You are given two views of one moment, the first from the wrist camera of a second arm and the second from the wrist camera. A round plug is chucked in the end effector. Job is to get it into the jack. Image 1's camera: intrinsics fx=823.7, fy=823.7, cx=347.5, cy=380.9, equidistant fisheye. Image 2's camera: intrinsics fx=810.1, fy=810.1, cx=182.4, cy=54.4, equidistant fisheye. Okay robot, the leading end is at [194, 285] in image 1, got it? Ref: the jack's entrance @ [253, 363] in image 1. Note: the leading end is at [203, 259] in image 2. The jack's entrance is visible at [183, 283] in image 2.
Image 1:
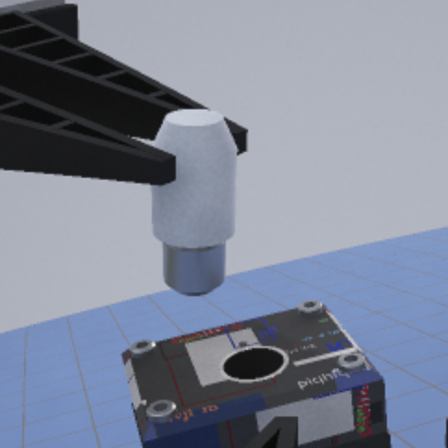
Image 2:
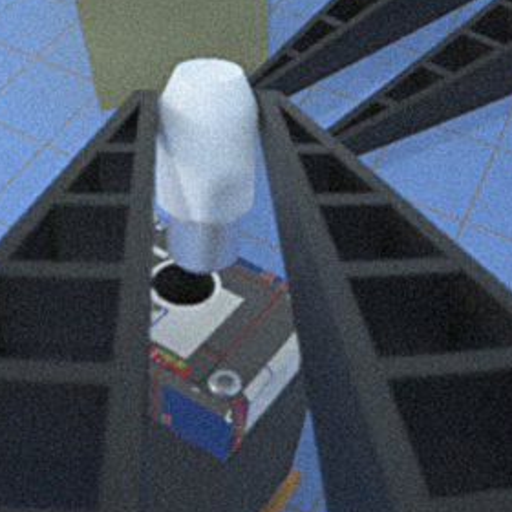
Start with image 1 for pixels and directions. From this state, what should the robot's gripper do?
Tilt the round plug's rear end 8° left and 6° away from the camera, pivoting on its leading end. Move the round plug 0.0103 m right and 0.0065 m towards the camera. Then guide it straight in.
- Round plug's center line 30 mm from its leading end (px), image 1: [193, 160]
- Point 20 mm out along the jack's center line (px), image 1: [241, 284]
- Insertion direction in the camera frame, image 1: [0.08, 0.85, 0.53]
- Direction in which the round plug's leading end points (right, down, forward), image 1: [-0.08, 0.81, 0.58]
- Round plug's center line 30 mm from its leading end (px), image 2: [207, 119]
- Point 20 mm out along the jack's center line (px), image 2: [188, 215]
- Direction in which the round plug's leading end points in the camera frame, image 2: [-0.01, 0.94, 0.33]
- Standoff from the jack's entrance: 0.0188 m
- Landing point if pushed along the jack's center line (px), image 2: [197, 323]
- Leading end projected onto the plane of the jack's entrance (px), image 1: [207, 357]
